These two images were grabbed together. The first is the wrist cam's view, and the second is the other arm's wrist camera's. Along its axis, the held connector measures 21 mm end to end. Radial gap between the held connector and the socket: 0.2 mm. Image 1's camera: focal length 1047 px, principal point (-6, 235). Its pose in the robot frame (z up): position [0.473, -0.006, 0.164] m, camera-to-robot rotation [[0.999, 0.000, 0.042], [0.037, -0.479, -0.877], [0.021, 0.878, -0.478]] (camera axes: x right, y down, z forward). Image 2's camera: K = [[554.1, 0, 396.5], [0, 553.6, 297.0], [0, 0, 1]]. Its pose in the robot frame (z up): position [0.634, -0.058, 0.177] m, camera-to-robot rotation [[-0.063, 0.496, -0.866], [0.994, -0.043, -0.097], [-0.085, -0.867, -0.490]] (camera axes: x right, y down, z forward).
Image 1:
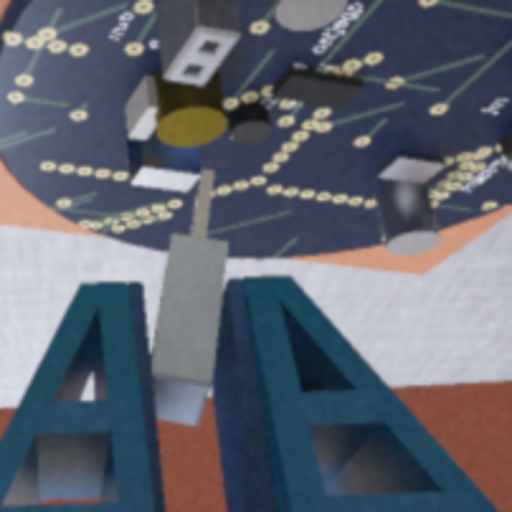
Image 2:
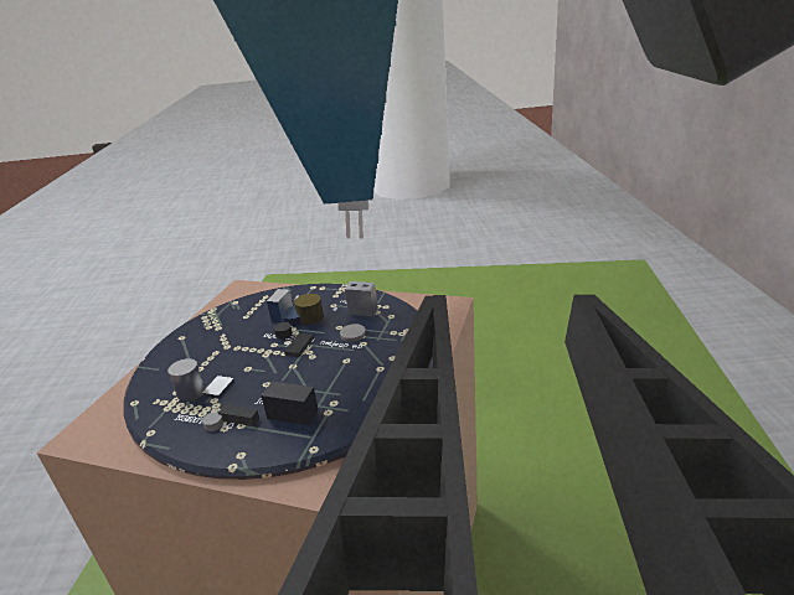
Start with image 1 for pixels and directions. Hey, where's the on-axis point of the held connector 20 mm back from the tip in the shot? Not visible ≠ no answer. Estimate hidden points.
(175, 394)
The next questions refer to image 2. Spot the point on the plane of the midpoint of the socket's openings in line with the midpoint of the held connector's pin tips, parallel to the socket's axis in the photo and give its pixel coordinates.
(360, 282)
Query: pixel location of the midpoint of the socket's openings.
(359, 285)
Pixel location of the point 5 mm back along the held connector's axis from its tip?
(354, 220)
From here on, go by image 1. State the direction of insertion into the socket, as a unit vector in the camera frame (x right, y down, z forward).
[-0.02, -0.88, 0.48]
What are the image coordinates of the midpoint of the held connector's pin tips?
(205, 185)
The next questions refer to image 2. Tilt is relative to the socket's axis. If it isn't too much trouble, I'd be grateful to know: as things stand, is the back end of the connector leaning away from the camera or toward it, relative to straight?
Away
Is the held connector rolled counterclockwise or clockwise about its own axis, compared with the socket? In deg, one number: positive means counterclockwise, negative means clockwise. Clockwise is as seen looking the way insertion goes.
18
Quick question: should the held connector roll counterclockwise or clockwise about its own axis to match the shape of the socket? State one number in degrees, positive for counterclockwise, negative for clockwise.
-18
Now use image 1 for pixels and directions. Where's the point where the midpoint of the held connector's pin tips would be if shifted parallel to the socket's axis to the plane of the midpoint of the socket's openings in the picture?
(187, 58)
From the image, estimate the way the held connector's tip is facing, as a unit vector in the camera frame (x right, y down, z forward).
[0.22, -0.83, 0.52]
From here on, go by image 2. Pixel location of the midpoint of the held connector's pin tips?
(355, 238)
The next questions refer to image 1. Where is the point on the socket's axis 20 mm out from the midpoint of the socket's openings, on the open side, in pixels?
(229, 249)
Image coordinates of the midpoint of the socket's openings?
(201, 60)
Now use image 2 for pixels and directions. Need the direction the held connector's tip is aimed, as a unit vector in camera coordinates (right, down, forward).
[0.02, 0.96, 0.27]
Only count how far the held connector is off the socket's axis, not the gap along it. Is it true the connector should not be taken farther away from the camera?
Yes
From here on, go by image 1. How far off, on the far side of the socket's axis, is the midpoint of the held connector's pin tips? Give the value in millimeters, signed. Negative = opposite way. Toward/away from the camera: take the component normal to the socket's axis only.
-0.6
